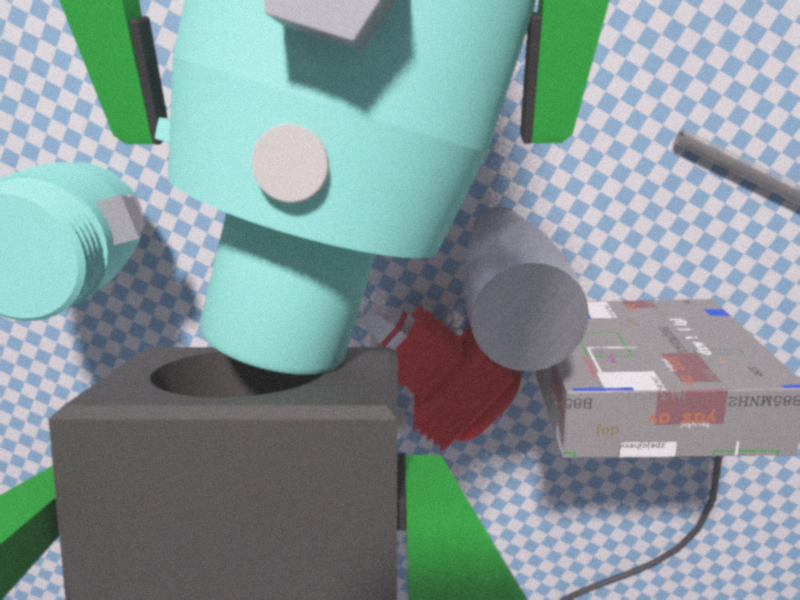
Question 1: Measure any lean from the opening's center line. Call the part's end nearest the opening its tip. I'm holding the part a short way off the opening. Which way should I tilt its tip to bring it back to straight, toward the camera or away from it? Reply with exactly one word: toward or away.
toward

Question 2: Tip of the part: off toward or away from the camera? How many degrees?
Away, 7°

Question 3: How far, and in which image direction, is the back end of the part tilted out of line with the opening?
16° to the right

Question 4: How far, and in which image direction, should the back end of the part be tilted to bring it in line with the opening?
16° to the left

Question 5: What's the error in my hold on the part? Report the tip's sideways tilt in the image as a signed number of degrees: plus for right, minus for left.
-16°

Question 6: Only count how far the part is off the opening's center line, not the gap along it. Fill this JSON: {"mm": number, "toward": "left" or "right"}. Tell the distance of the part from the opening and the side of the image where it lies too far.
{"mm": 6.4, "toward": "right"}

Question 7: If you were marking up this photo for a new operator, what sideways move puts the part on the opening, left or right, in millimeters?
Left, 6.4 mm

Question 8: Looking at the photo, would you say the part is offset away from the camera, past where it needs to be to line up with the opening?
Yes
